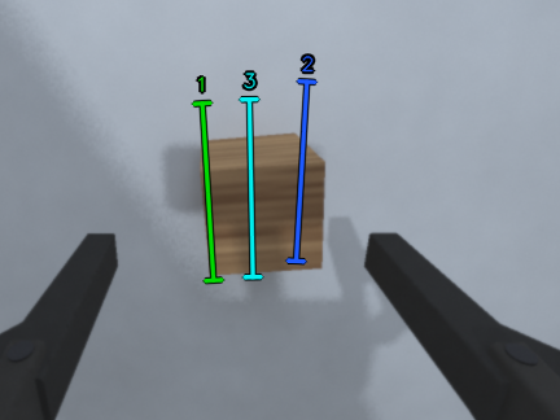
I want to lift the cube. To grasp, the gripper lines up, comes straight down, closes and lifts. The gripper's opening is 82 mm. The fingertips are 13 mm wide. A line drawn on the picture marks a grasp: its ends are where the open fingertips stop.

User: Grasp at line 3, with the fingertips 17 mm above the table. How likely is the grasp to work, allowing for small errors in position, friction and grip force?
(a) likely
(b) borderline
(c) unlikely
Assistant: a
